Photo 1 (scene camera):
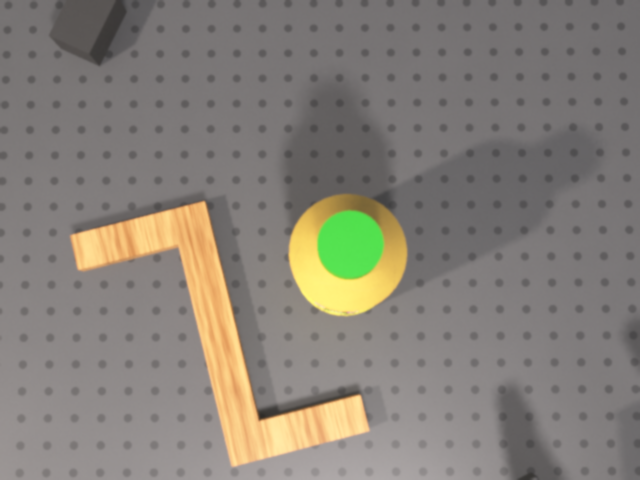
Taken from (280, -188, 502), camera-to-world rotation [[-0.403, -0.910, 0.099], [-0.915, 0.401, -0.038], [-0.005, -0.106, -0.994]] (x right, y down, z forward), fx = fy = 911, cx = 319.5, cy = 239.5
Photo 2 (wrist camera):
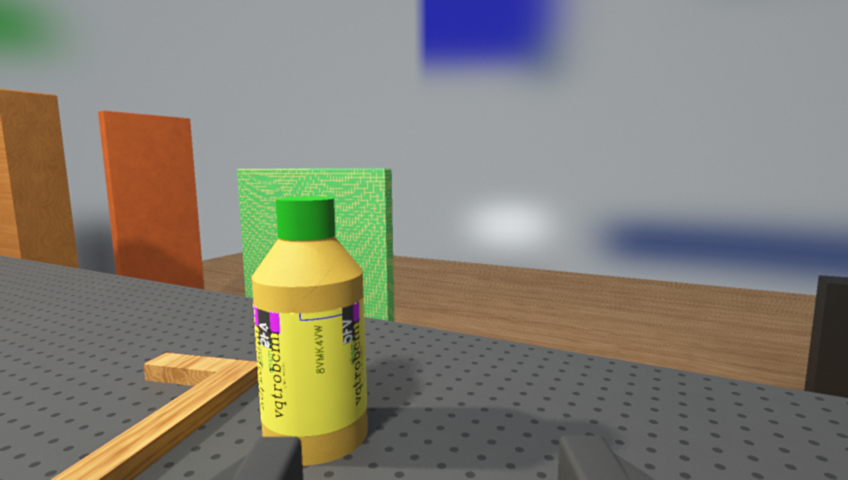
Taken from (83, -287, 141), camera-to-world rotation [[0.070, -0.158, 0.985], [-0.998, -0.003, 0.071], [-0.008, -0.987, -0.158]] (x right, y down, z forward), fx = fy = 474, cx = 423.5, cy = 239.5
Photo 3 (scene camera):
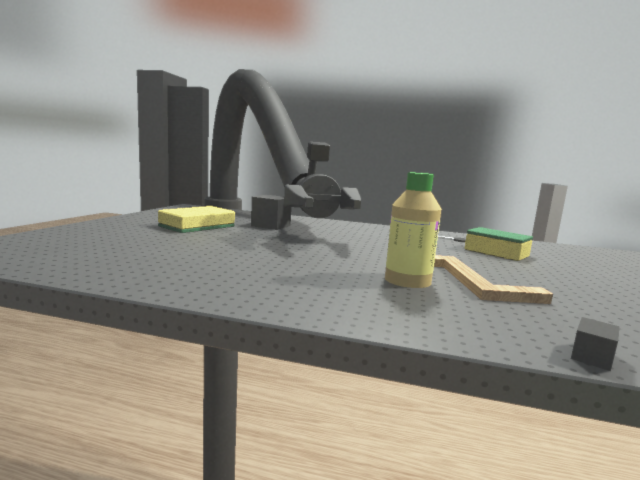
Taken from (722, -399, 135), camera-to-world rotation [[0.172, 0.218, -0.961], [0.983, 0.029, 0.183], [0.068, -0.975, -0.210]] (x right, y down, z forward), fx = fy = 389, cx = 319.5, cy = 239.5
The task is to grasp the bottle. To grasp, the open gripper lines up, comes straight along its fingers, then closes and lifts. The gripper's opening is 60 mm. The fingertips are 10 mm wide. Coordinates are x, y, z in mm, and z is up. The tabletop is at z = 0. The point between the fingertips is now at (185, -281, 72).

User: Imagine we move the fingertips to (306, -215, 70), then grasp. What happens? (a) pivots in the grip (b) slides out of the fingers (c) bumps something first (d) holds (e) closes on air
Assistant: d

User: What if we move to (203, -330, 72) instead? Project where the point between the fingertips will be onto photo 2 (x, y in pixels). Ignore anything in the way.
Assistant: (618, 426)

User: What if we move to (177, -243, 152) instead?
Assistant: (231, 106)

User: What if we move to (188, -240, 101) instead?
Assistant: (256, 333)

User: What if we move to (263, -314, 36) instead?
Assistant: (522, 425)

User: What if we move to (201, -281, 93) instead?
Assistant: (433, 347)

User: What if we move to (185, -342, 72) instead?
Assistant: (699, 470)
